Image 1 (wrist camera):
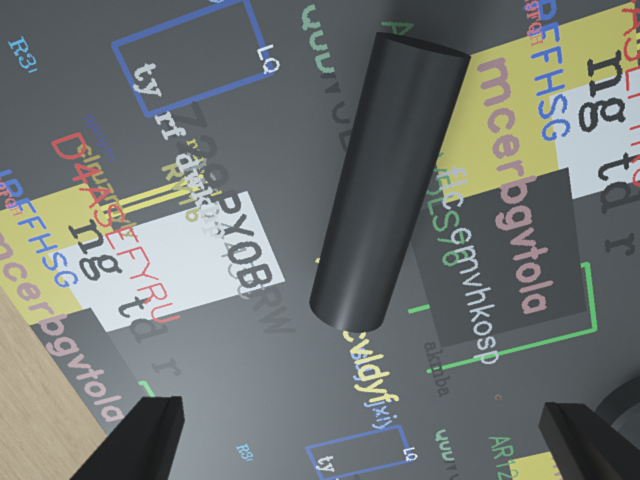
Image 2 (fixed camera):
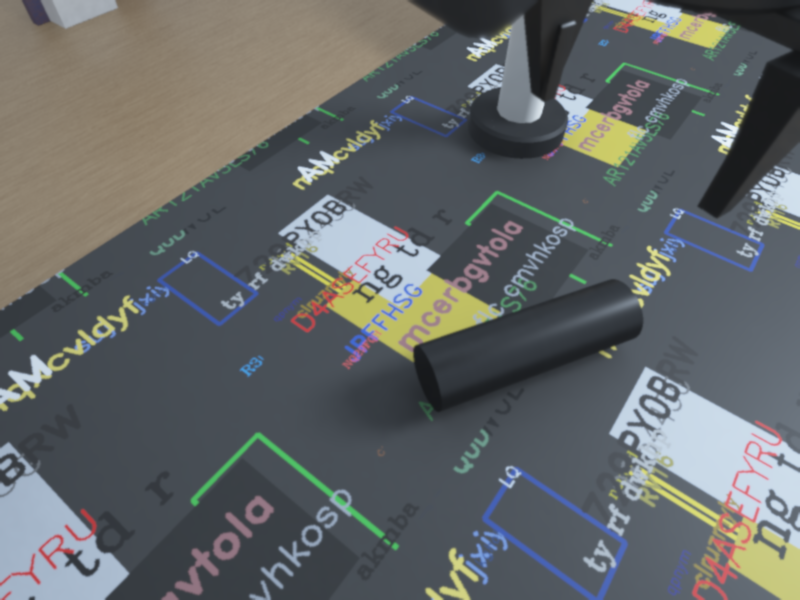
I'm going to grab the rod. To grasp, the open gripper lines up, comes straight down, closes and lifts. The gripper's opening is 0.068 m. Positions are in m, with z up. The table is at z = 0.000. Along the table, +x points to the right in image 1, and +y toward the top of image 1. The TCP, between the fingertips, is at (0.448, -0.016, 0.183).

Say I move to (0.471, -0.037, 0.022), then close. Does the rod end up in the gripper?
Yes.

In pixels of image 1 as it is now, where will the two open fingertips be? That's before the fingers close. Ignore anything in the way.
(313, 189) and (456, 192)

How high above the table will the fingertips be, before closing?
0.022 m
